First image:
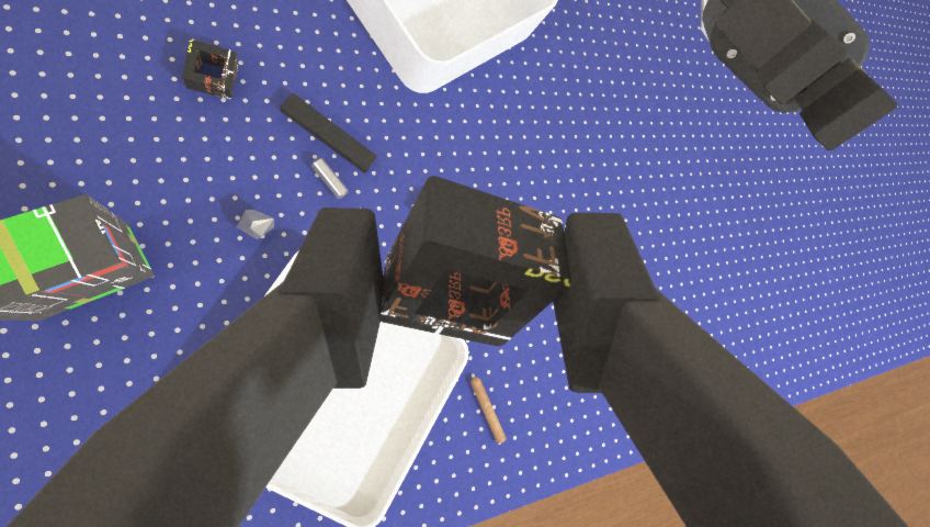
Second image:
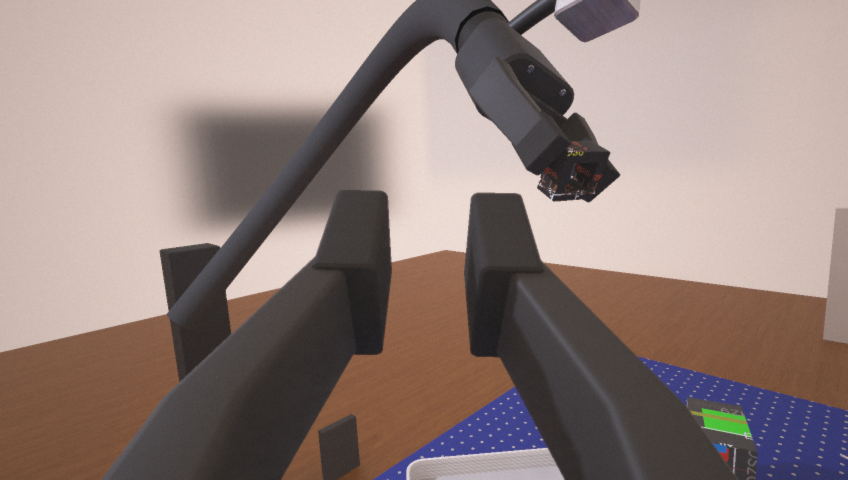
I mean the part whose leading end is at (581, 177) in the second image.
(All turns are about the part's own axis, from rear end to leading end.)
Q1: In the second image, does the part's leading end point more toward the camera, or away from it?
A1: Toward
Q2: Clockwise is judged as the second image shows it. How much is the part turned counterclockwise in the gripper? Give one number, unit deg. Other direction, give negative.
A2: 24
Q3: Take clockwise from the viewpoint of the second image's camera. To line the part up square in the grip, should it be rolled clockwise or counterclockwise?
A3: Clockwise
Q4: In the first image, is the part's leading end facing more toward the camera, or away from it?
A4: Away
